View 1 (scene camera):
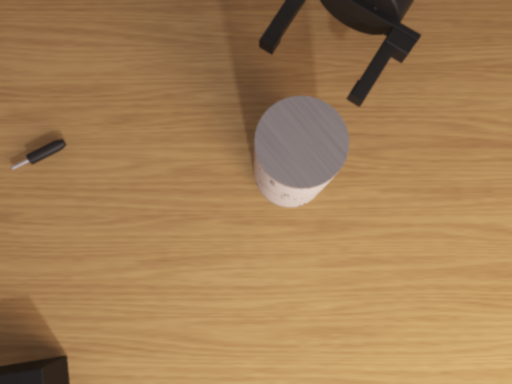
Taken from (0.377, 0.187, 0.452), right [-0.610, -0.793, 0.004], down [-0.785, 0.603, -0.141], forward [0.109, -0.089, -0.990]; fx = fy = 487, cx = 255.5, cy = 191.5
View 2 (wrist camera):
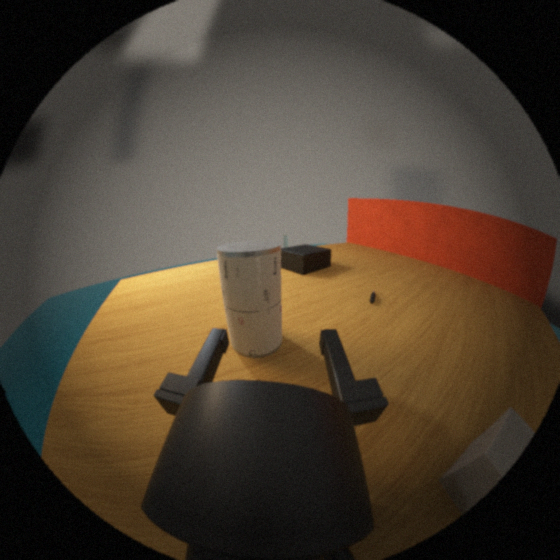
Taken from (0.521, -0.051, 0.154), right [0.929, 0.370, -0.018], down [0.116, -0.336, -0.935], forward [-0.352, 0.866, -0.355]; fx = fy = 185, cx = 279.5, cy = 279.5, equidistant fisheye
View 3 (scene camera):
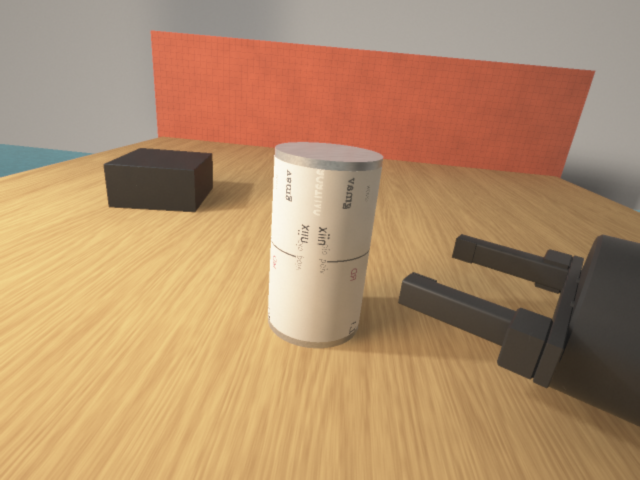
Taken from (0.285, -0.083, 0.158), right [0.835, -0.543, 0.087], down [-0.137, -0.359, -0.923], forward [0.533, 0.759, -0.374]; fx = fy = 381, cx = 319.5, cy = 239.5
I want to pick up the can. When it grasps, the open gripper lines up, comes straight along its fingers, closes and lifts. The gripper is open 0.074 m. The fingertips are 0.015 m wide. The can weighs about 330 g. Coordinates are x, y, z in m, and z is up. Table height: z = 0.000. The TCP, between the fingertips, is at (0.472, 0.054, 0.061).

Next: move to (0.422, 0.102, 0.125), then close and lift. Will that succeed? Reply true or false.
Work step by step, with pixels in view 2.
Open fingertips: (209, 245) and (281, 242)
Their height above the table: 0.125 m
Way in: clear.
The fingers overlap it by 0.025 m from their tips.
Width at the pads: 0.063 m
Once gripped, the pads press on it about 15° from head-on.
Weight: about 330 g
Center of mass: (252, 298)
The pads can hold that.
Answer: true
